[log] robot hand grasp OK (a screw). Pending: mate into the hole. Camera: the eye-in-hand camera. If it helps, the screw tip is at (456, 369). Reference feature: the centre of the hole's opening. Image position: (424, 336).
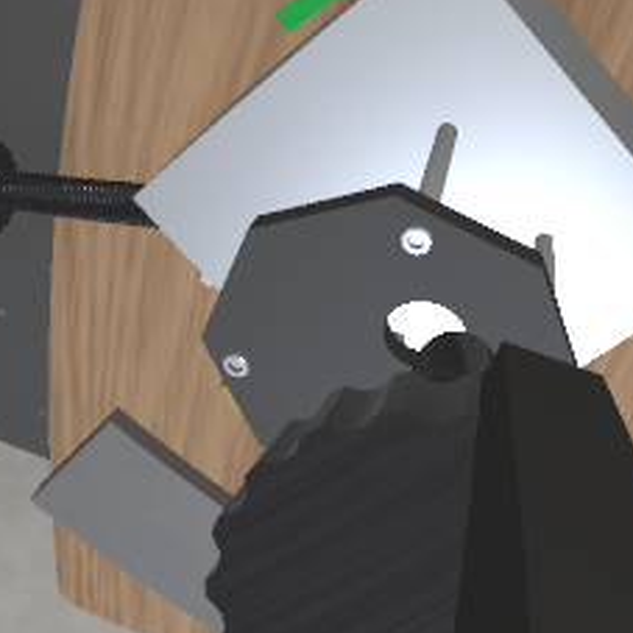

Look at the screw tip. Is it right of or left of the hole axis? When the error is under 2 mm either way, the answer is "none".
Right

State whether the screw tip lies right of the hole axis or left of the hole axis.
Right

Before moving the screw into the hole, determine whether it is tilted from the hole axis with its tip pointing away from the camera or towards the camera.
Away

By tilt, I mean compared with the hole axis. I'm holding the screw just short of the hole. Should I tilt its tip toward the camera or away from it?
Toward the camera.

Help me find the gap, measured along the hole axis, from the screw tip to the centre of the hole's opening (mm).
8 mm

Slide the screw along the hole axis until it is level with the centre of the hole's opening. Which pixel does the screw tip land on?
(460, 344)

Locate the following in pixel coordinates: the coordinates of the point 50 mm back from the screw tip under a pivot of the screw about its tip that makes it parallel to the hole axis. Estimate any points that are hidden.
(428, 574)

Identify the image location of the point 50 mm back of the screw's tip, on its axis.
(445, 458)
